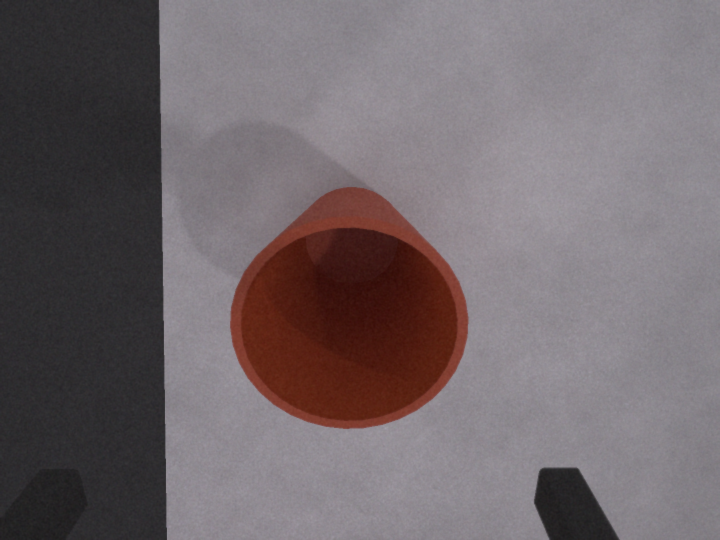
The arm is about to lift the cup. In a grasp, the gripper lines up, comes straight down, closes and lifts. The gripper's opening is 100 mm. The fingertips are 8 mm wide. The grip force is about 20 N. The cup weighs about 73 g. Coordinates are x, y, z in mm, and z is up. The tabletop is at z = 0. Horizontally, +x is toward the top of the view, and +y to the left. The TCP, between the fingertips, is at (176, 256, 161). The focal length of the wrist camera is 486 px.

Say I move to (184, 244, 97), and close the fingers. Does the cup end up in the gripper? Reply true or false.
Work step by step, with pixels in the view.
Open fingertips: (214, 322) and (508, 322)
Their height above the table: 97 mm
Way in: clear.
The fingers overlap it by 6 mm from their tips.
Width at the pads: 77 mm
Once gripped, the pads press on it head-on.
Weight: about 73 g
Center of mass: (351, 272), 4 mm horizontally from the middle of where it's gripped
The pads can hold that.
Answer: true
